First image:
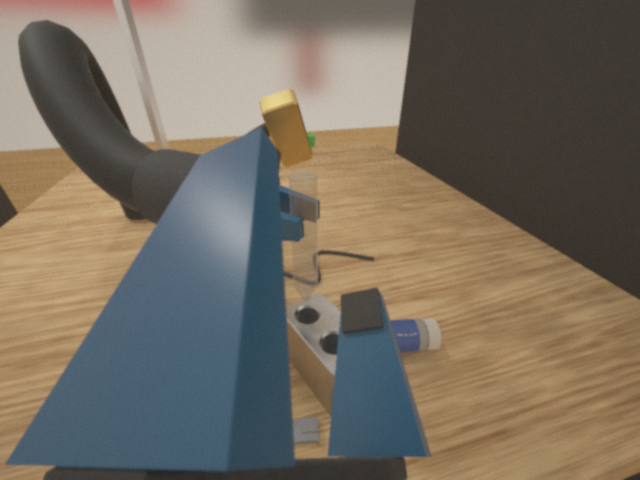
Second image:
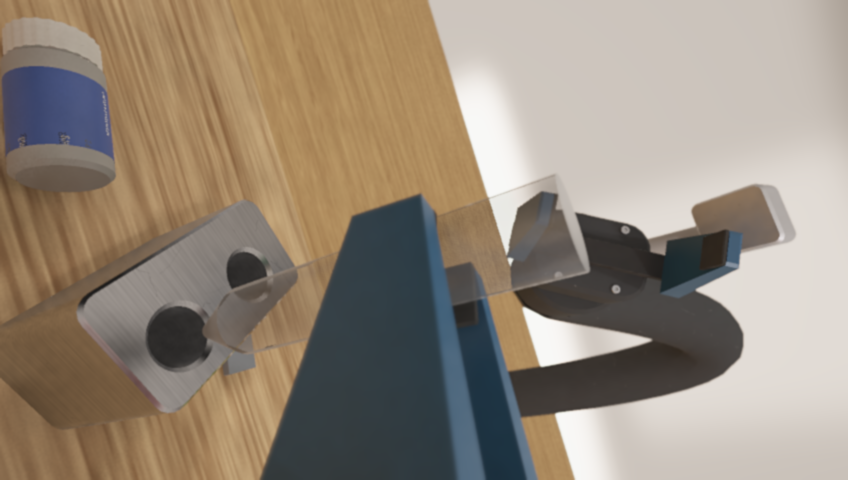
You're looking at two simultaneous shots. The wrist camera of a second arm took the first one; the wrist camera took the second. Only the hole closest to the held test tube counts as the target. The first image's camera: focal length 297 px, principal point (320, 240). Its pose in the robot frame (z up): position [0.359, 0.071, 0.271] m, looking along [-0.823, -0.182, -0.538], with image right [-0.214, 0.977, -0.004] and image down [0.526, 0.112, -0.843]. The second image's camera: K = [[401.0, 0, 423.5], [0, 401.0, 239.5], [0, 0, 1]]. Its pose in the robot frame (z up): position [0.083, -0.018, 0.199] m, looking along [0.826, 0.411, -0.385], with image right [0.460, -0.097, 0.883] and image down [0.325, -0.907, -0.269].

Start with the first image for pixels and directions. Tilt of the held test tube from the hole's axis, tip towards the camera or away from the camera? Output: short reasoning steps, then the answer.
If it were straight, the held test tube would be seen about 46° from end-on
It's seen about 49° from end-on
Its rear end leans 49 - 46 = 3° away from the camera, so its tip points towards the camera
So: towards

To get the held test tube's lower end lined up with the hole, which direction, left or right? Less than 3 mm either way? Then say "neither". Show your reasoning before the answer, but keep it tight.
Tip at (305, 299), hole at (307, 314)
Gap along the axis ≈ 16.5 mm
Pushed straight in, it lands at (306, 312)
Its miss has a component of 1.2 px left
Scale that way ≈ 1.07 px/mm
Offset = 1.2 / 1.07 = 1.1 mm
So: neither

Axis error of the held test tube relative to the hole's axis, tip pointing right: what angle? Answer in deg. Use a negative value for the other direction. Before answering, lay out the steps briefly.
Tip at (305, 299)
50 mm back along its center line: (304, 253)
If it were straight, that would be at (304, 254)
The difference has a component of 0.9 px right
At about 1.22 px/mm, that's 0.9 / 1.22 = 0.7 mm
Its rear end leans asin(0.7 / 50) = 1° that way, so its tip points left
So: -1

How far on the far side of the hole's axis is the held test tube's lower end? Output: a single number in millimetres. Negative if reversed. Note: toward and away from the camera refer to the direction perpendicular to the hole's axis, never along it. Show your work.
The first image: tip at (305, 299), hole at (307, 314)
The second image: tip at (210, 330), hole at (182, 335)
Let g be the gap along the axis, d the offset away from the first image's camera, and s the offset to the right in the first image
s ≈ -1.1 mm
In the first image it looks 12.8 mm out along the axis: 0.69 g + 0.73 d = 12.8
In the second image it looks 7.6 mm out along the axis: 0.57 g - 0.82 d + 0.08 s = 7.6
Solving: g = 16.4 mm, d = 2.0 mm
So: 2.0
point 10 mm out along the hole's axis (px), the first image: (307, 306)
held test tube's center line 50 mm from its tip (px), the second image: (325, 296)
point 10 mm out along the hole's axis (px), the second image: (202, 330)
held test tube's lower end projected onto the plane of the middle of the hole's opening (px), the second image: (177, 339)
